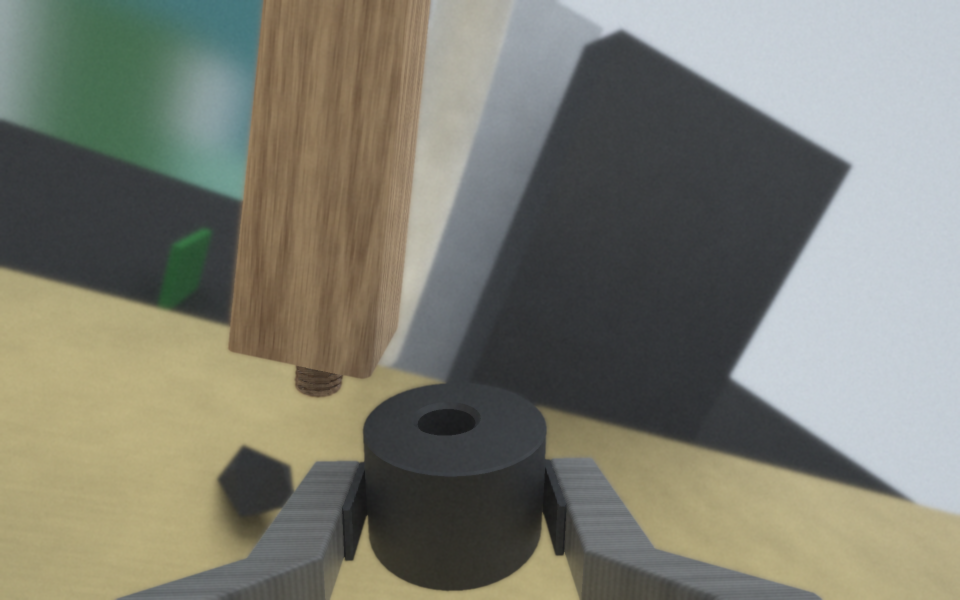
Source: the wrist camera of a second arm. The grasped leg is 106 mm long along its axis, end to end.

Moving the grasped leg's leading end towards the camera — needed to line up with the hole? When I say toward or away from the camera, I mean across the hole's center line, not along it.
Yes
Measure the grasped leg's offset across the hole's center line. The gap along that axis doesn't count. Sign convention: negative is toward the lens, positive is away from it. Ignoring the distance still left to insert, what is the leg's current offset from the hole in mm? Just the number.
18
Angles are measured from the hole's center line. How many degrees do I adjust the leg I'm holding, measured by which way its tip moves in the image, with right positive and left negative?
9°
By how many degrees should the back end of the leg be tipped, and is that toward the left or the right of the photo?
9°, toward the left.
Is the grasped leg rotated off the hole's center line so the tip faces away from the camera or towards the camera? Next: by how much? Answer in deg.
8 degrees away
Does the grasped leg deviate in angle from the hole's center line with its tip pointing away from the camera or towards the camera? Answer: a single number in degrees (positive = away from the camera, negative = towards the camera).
8
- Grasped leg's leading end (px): [318, 385]
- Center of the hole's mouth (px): [446, 417]
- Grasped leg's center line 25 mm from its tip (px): [329, 277]
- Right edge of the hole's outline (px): [474, 414]
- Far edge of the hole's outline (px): [442, 404]
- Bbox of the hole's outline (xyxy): [417, 404, 475, 432]
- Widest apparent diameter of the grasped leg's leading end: 47 px
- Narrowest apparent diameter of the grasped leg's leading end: 24 px
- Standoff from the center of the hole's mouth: 1 mm
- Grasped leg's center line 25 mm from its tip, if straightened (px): [309, 272]
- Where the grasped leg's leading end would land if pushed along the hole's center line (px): [318, 390]
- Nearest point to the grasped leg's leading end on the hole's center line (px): [446, 412]
